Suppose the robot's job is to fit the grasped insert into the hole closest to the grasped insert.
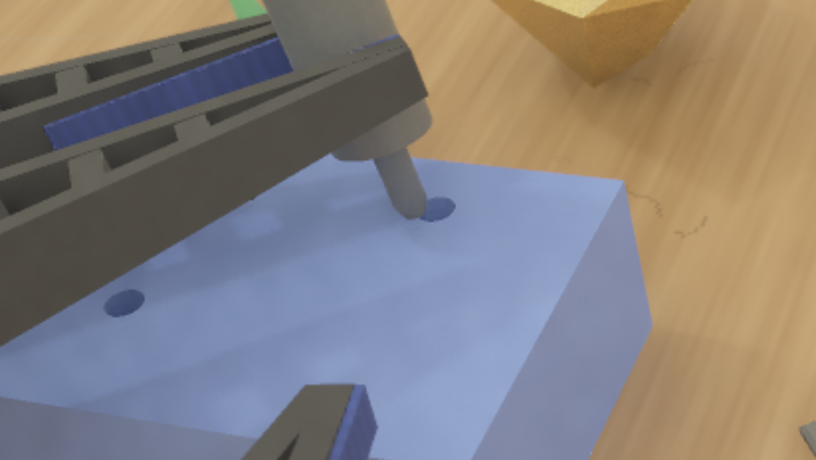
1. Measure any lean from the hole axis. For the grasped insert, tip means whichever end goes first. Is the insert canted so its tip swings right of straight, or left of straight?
Right
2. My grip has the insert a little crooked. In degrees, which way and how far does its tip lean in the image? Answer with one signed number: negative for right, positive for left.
-4°
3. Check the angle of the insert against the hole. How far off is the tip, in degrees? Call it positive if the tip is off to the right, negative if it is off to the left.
+4°
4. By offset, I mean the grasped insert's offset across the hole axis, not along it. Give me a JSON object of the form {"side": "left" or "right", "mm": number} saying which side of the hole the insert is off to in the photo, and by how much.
{"side": "left", "mm": 2.6}
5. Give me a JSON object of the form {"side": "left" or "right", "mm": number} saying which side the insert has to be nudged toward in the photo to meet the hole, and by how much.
{"side": "right", "mm": 2.6}
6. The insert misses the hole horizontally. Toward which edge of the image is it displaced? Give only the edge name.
left
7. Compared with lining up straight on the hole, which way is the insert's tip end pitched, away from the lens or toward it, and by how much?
Toward the lens, 11°
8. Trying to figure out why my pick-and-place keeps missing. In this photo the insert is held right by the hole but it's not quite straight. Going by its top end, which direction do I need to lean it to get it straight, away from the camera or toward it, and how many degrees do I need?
Toward the camera, 11°
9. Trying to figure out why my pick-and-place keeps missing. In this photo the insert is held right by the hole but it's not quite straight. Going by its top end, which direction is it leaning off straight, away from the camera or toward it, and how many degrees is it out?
Away from the camera, 11°
